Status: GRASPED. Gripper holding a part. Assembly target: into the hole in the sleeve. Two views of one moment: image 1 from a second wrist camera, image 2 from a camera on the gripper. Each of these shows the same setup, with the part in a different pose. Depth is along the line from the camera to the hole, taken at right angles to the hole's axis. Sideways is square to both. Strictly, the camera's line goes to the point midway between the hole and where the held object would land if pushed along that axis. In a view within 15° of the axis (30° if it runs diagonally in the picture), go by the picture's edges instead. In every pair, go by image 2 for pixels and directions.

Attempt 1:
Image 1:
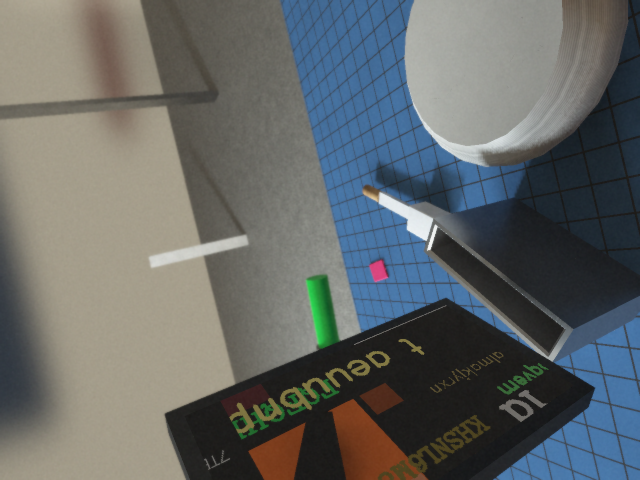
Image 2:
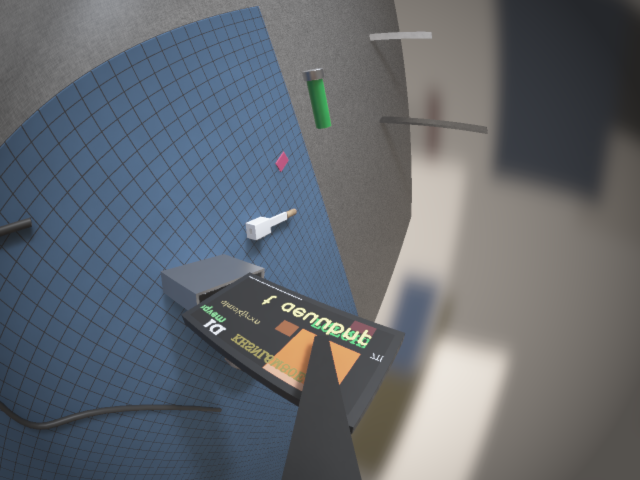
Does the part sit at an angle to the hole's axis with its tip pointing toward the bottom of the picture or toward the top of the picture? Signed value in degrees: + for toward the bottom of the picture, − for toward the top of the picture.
-2.8
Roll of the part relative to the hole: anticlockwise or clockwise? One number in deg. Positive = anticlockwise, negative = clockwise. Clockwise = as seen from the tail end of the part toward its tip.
12.5
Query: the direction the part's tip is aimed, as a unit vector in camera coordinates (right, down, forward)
[-0.85, -0.23, 0.48]
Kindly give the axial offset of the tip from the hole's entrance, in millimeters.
10.7 mm

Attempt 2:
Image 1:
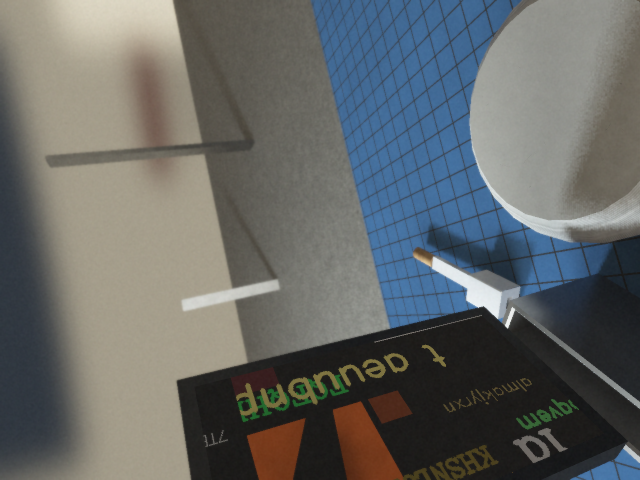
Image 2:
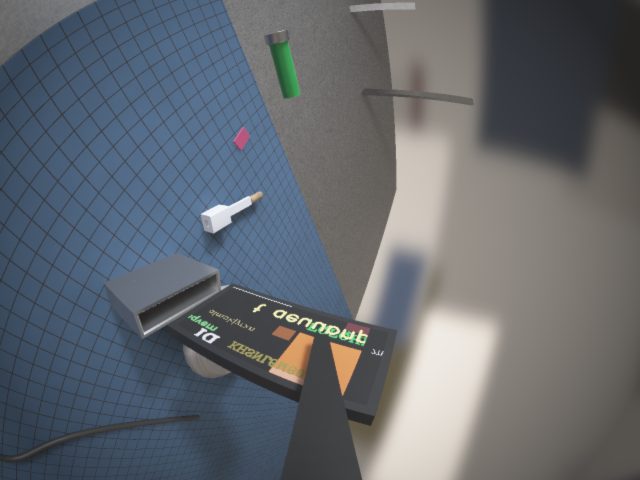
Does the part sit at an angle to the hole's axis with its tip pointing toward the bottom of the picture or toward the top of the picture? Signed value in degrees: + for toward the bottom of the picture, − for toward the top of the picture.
2.6
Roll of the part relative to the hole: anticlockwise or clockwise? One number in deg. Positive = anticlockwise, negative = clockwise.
-0.5
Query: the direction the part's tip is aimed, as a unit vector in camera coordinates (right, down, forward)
[-0.93, -0.18, 0.33]
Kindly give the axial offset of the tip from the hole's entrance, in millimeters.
12.8 mm

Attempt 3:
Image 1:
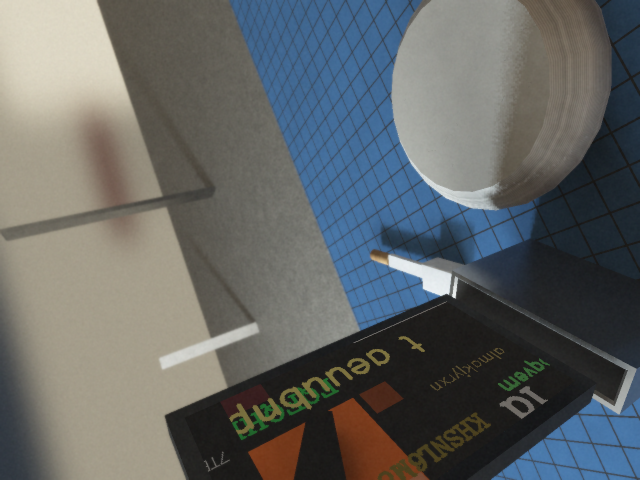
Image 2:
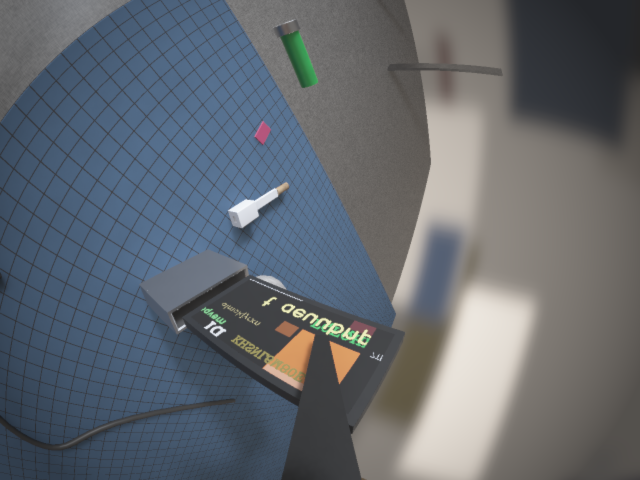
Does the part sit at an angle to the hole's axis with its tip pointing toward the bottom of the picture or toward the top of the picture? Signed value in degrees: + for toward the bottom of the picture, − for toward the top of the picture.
-0.3
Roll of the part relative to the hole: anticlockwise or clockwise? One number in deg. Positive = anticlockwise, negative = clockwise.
0.0
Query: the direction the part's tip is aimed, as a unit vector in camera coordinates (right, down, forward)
[-0.85, -0.20, 0.49]
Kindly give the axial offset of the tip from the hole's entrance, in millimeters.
7.2 mm

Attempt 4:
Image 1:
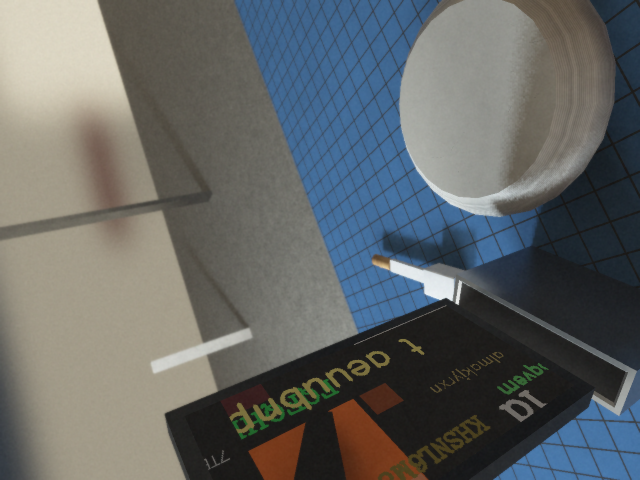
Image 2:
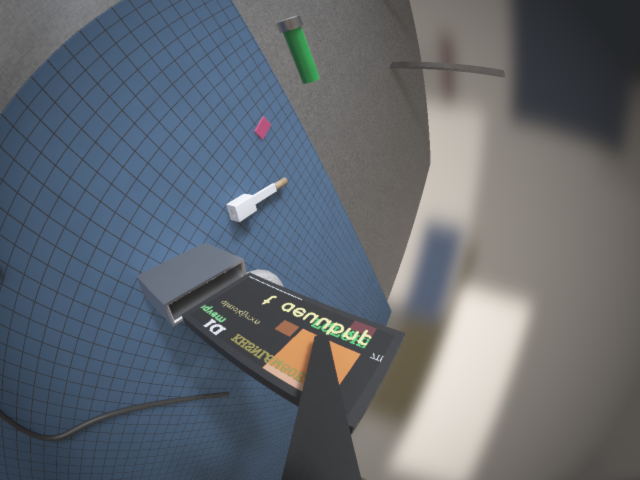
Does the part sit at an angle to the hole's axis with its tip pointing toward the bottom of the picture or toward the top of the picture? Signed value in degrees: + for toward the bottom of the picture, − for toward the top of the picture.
0.0
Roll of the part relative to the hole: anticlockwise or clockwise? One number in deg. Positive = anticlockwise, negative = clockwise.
0.0
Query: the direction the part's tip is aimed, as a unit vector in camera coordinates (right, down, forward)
[-0.85, -0.23, 0.48]
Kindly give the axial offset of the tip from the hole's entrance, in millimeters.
11.6 mm

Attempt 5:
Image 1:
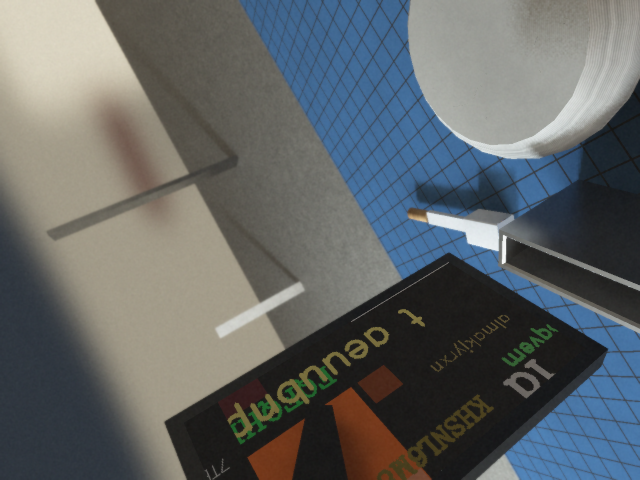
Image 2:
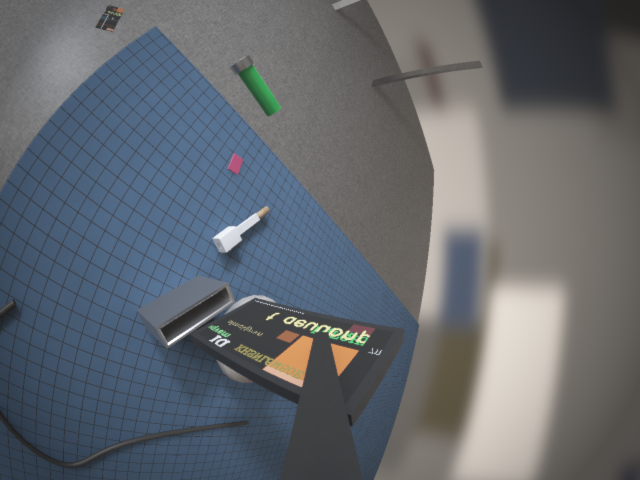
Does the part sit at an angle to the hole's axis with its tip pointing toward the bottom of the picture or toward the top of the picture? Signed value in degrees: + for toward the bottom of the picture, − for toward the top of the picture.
-0.7
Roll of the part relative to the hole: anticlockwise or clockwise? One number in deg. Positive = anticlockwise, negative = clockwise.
-5.8
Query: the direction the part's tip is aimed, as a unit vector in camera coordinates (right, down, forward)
[-0.83, -0.02, 0.56]
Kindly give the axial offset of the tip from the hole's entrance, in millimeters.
26.9 mm
